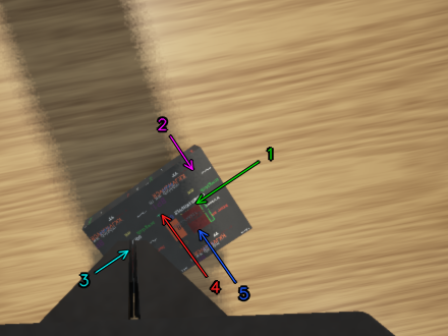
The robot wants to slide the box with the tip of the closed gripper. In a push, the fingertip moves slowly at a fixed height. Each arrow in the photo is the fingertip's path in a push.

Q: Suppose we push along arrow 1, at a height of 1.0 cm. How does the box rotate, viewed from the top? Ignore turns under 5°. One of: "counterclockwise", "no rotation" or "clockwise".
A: no rotation
